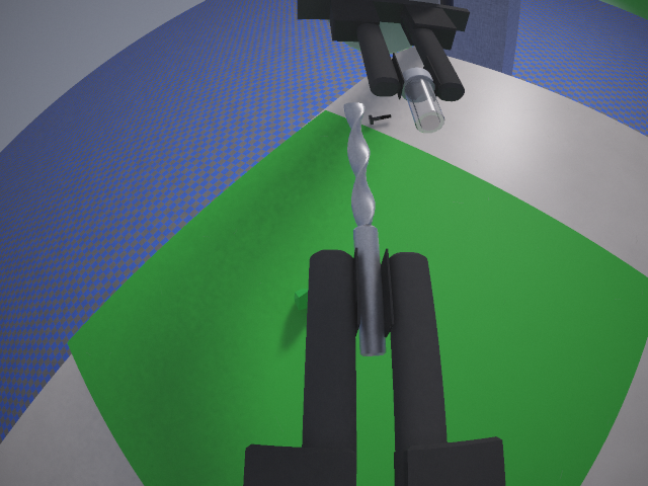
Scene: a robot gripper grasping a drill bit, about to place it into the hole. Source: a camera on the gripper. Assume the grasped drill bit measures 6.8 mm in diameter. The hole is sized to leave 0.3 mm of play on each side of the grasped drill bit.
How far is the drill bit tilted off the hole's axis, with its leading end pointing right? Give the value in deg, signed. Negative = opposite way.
+5

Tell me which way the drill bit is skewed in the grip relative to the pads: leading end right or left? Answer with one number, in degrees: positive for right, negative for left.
-4

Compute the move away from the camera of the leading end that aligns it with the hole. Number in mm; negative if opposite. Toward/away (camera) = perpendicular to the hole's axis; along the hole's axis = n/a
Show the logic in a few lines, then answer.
Leading end at (354, 105), hole at (430, 122)
Gap along the axis ≈ 0.5 mm
Pushed straight in, it lands at (354, 104)
Its miss has a component of 36.3 px towards the camera
Scale that way ≈ 2.22 px/mm
Offset = 36.3 / 2.22 = 16.4 mm
=> +16.4

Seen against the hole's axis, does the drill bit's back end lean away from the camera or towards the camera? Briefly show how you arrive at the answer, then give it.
Leading end at (354, 105)
50 mm back along its center line: (367, 256)
If it were straight, that would be at (373, 237)
The difference has a component of 22.4 px away from the camera
At about 2.0 px/mm, that's 22.4 / 2.0 = 11.2 mm
Its back end leans asin(11.2 / 50) = 13° that way, so its leading end points towards the camera
=> Away

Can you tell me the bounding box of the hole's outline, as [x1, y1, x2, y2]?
[420, 115, 440, 130]

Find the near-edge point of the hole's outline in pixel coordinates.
(429, 115)
